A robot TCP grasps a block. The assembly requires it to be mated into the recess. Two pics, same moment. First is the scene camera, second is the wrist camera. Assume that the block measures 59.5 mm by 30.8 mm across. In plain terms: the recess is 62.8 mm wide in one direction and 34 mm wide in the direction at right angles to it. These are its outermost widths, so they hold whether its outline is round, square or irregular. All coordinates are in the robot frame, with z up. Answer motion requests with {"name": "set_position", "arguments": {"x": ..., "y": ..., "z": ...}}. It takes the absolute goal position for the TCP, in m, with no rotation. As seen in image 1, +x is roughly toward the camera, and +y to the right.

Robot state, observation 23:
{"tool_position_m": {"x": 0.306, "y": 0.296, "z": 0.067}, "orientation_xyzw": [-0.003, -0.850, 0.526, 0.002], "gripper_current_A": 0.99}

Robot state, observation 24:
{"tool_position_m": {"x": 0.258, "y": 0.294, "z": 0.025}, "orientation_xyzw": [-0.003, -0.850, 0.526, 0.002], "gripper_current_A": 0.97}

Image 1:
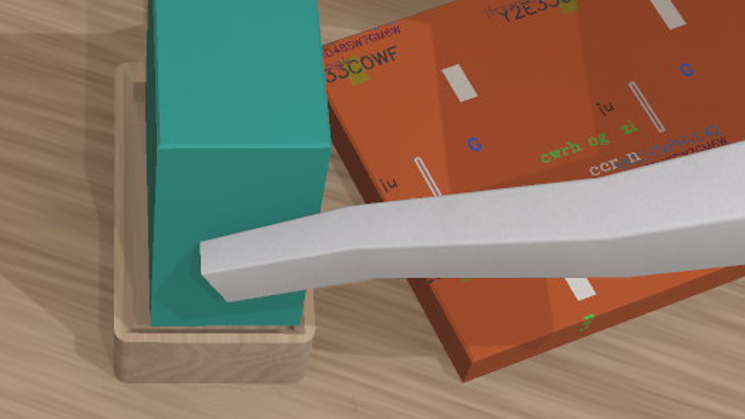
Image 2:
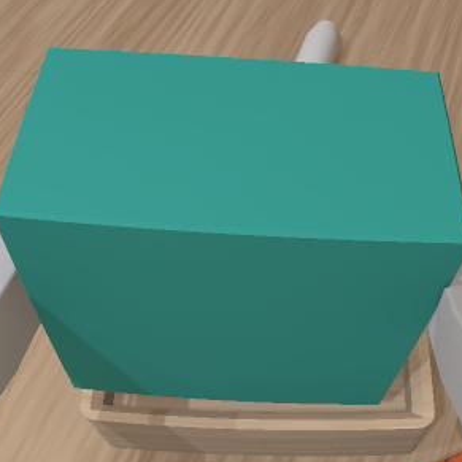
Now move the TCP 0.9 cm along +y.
{"name": "set_position", "arguments": {"x": 0.258, "y": 0.303, "z": 0.025}}
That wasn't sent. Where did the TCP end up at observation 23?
{"x": 0.306, "y": 0.296, "z": 0.067}
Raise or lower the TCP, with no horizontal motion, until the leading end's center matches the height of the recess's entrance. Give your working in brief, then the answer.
Now at {"x": 0.258, "y": 0.294, "z": 0.025}
Move by {"x": 0.000, "y": 0.000, "z": -0.004}
x: 0.258 + 0.000 = 0.258
y: 0.294 + 0.000 = 0.294
z: 0.025 - 0.004 = 0.021
Final answer: {"name": "set_position", "arguments": {"x": 0.258, "y": 0.294, "z": 0.021}}
